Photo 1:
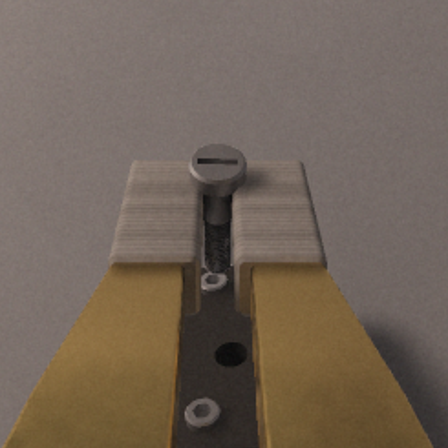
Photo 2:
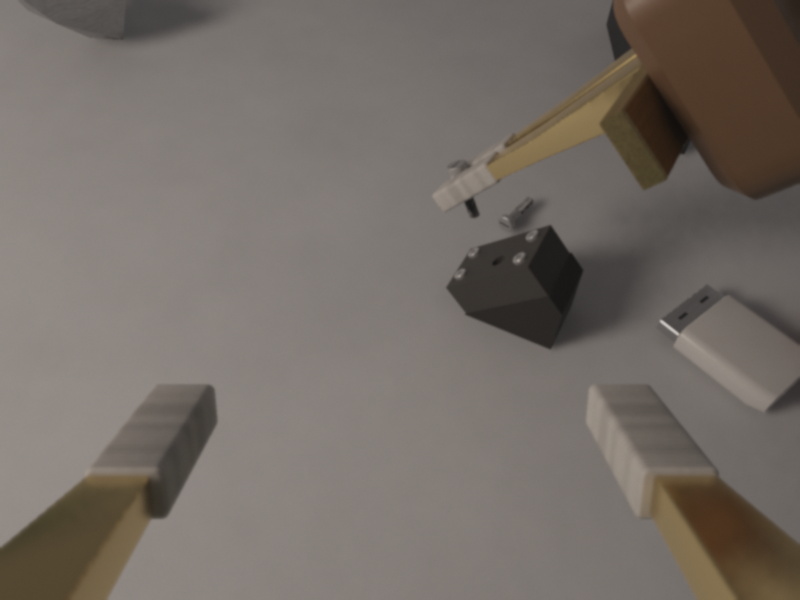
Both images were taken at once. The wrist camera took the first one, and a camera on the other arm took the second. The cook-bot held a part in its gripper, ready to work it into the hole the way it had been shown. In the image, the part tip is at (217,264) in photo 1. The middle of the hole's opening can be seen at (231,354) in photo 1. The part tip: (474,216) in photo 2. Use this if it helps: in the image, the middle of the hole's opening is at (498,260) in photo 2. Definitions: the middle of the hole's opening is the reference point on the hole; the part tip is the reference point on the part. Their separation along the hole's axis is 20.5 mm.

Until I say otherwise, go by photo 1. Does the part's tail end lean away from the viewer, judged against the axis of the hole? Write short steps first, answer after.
Tip at (217,264)
20 mm back along its center line: (217,166)
If it were straight, that would be at (201,146)
The difference has a component of 17.9 px toward the viewer
At about 3.8 px/mm, that's 17.9 / 3.8 = 4.7 mm
Its tail end leans asin(4.7 / 20) = 14° that way, so its tip points away from the viewer
Answer: No

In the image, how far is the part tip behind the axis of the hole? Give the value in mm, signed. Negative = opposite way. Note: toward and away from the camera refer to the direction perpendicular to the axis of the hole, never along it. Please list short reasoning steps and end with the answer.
Photo 1: tip at (217,264), hole at (231,354)
Photo 2: tip at (474,216), hole at (498,260)
Let g be the gap along the axis, d the offset away from photo 1's camera, and s the offset to the right in photo 1
s ≈ -0.2 mm
In photo 1 it looks 12.6 mm out along the axis: 0.72 g + 0.69 d = 12.6
In photo 2 it looks 2.6 mm across the axis (right is positive): -0.82 d + 0.58 s = 2.6
Solving: g = 20.7 mm, d = -3.3 mm
Answer: -3.3

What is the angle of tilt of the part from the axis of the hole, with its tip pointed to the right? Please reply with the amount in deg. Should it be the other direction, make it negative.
-5

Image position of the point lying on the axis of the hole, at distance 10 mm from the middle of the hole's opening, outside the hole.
(224,305)

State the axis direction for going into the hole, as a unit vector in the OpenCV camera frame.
[0.11, 0.90, 0.41]

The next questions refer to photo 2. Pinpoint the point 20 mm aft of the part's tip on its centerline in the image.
(456,166)

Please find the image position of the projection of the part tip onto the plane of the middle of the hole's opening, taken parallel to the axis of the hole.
(505,258)

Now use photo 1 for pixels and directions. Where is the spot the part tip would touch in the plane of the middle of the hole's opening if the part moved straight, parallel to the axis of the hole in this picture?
(232,369)
